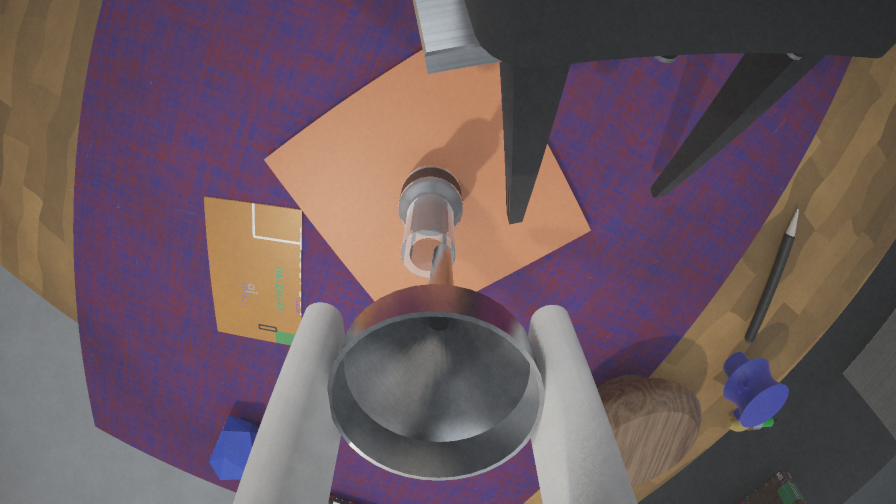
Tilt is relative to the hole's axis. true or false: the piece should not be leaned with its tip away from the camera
true
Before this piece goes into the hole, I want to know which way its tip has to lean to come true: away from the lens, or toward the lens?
Toward the lens
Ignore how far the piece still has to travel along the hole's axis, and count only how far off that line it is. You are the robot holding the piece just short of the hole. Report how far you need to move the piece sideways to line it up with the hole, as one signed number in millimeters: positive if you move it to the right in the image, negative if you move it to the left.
-5 mm
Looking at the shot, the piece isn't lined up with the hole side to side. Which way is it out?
Right
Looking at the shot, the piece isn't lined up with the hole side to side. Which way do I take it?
Left
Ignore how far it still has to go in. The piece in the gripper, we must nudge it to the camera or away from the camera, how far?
Away from the camera, 2 mm.
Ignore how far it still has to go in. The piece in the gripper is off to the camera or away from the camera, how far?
To the camera, 2 mm.
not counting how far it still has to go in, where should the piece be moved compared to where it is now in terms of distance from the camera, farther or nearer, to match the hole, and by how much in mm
farther, 2 mm
